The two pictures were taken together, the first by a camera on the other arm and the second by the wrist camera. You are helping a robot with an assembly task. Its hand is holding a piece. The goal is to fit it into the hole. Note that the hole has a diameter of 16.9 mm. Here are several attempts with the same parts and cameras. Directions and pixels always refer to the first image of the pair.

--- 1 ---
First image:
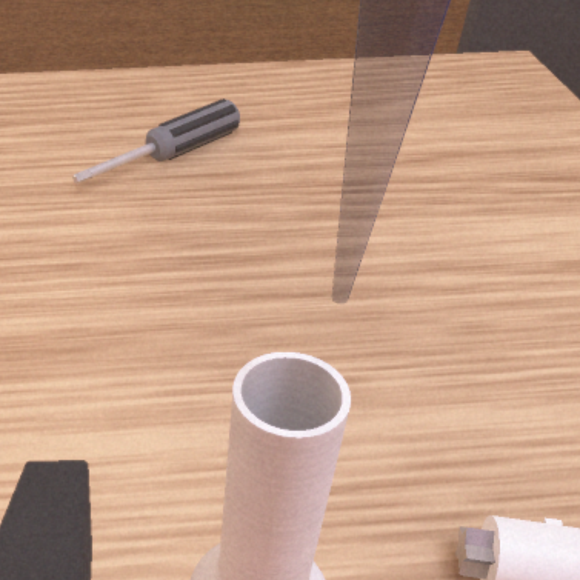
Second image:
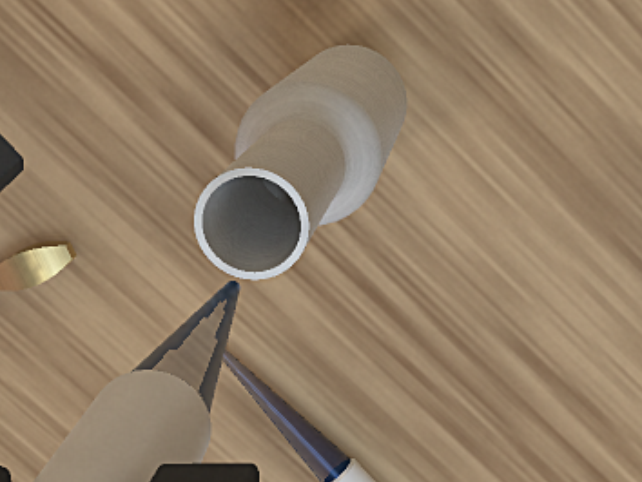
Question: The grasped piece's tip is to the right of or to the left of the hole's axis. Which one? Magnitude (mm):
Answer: 4.8 mm right

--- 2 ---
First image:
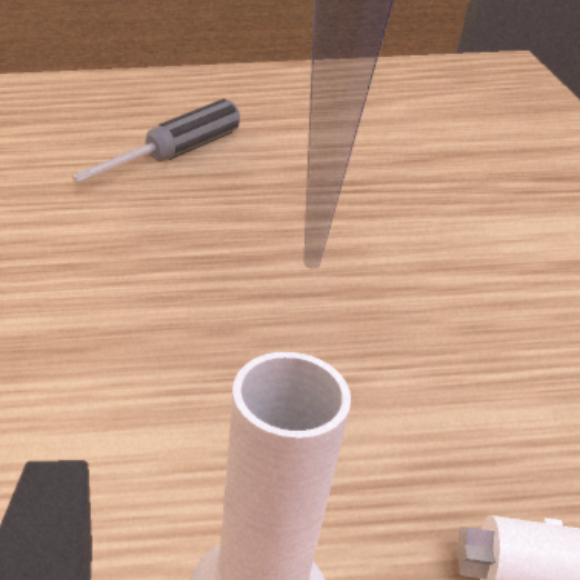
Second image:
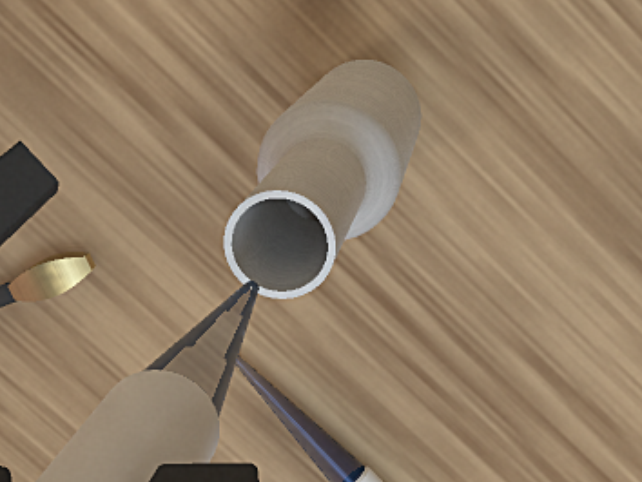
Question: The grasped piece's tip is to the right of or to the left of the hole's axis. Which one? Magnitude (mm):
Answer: 0.0 mm

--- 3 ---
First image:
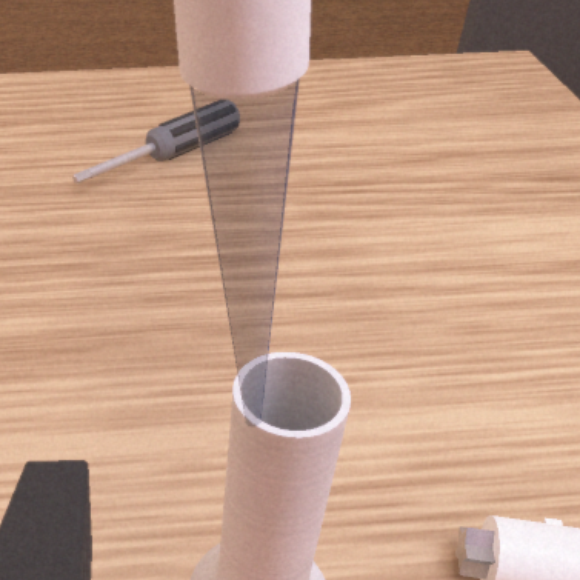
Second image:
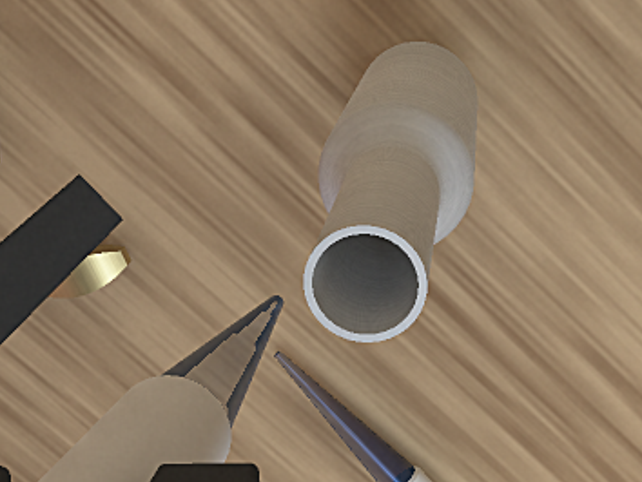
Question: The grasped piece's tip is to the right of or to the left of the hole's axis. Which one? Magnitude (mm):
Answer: 5.4 mm left

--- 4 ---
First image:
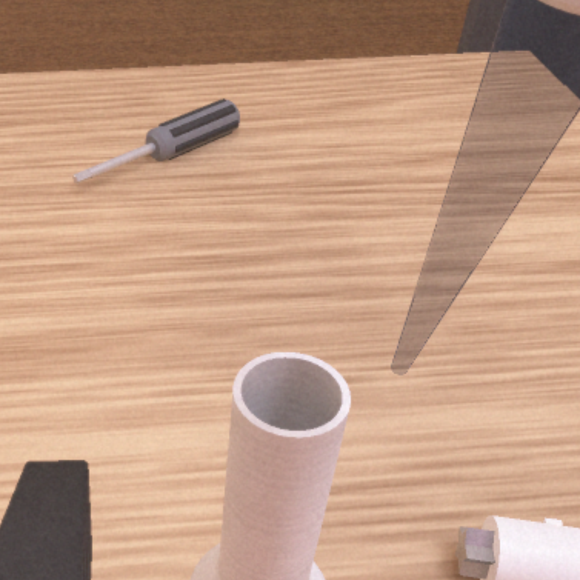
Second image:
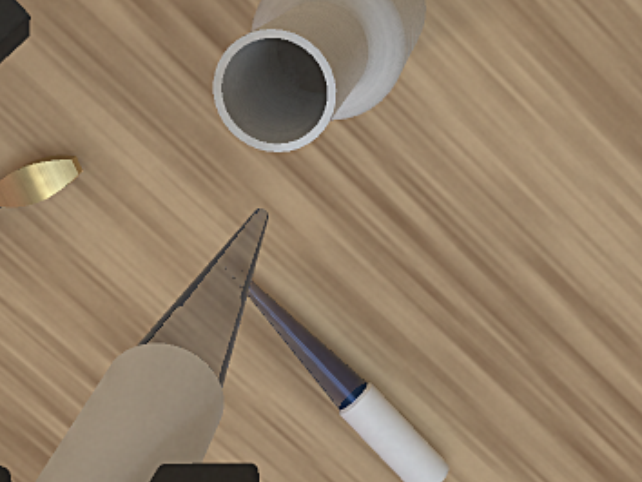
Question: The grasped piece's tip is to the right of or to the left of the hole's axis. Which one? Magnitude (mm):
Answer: 15.0 mm right
